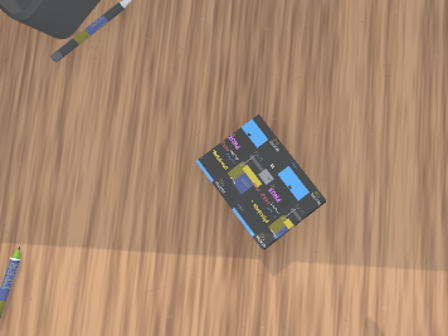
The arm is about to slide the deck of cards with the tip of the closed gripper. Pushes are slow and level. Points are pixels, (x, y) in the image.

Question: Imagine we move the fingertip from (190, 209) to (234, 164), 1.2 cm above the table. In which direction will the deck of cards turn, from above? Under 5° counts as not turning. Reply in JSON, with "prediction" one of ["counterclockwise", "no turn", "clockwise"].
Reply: {"prediction": "clockwise"}
